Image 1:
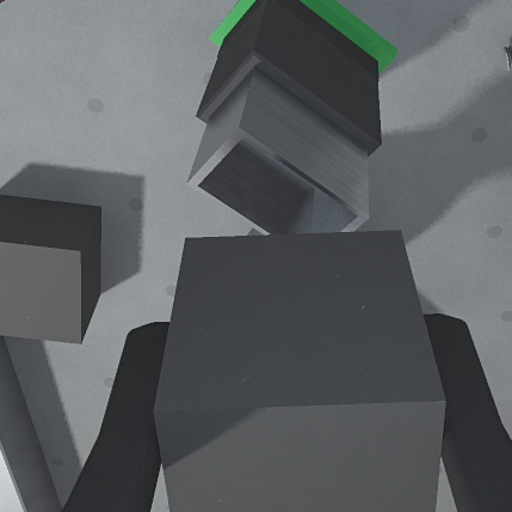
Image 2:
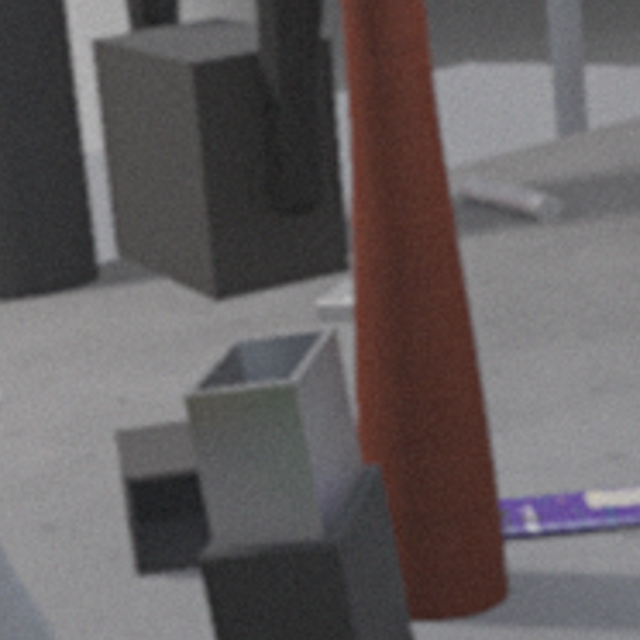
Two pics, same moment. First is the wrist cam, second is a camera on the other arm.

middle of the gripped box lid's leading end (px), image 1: (294, 283)
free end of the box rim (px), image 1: (277, 201)
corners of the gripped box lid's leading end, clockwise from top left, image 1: (185, 236), (400, 228), (395, 326), (196, 333)
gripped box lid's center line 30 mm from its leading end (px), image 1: (301, 462)
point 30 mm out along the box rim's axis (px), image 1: (256, 343)
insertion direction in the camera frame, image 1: [0.09, -0.49, 0.87]
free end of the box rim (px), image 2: (262, 359)
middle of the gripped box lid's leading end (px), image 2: (228, 263)
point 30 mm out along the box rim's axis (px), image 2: (219, 146)
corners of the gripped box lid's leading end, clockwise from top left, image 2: (115, 255), (239, 229), (350, 272), (216, 303)
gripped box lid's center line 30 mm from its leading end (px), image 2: (206, 40)
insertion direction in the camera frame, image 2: [0.21, 0.96, 0.20]
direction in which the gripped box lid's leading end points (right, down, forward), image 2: [0.11, 0.96, 0.27]
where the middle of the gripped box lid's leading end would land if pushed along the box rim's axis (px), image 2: (250, 371)
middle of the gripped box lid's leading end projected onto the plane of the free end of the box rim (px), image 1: (301, 219)
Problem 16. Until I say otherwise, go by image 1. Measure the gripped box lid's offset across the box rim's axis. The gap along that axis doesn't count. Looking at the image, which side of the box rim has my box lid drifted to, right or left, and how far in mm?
Right, 4.4 mm
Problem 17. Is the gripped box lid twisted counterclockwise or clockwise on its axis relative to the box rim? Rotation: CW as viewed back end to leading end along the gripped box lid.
counterclockwise
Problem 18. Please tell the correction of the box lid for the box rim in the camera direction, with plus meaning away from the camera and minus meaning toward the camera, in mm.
-3.3 mm
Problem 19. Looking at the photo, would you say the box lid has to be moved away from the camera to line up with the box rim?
No
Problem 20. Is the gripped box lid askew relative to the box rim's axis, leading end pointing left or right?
left
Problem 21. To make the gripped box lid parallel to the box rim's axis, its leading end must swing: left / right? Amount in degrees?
right, 5.4 degrees
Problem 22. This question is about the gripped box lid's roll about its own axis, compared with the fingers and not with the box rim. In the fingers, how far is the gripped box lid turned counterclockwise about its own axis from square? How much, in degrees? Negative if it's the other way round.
0.2
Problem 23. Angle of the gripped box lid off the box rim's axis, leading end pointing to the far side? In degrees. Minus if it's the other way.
4.3
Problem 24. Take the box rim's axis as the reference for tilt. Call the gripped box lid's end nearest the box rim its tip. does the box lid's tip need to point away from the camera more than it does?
no
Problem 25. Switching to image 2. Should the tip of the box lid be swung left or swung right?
It should be swung right.
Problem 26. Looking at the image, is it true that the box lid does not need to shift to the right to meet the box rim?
No
